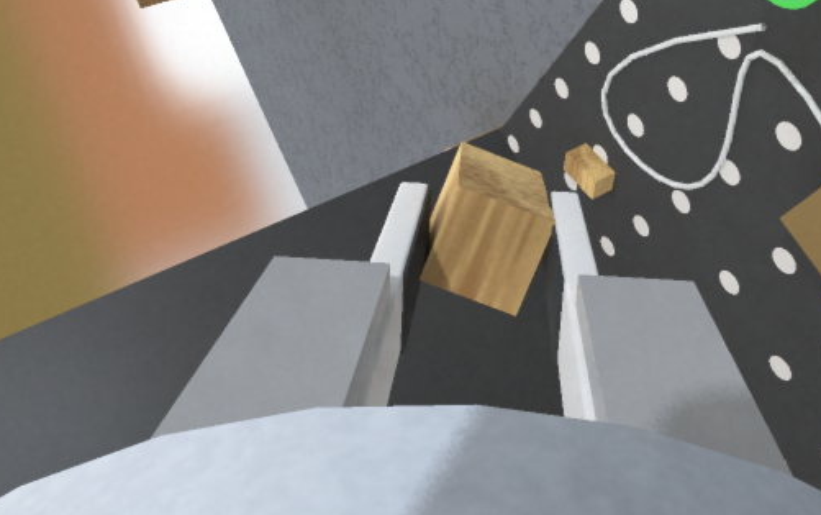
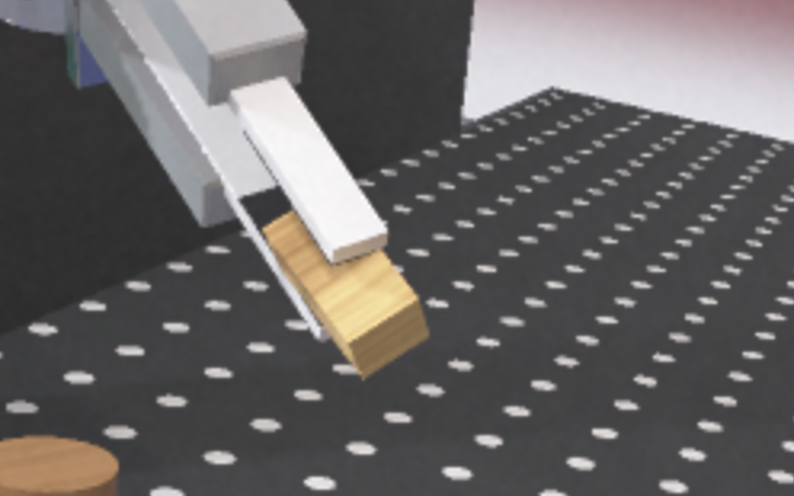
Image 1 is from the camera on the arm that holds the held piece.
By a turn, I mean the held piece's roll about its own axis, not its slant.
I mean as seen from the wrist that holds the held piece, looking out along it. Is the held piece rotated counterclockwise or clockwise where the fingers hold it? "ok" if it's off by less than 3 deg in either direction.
clockwise
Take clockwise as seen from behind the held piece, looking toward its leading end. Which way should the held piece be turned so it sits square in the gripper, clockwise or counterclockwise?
counterclockwise
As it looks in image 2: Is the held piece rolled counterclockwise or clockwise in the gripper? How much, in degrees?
counterclockwise, 18.7 deg
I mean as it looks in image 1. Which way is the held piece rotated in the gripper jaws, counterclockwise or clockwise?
clockwise
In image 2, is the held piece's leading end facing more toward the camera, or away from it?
toward
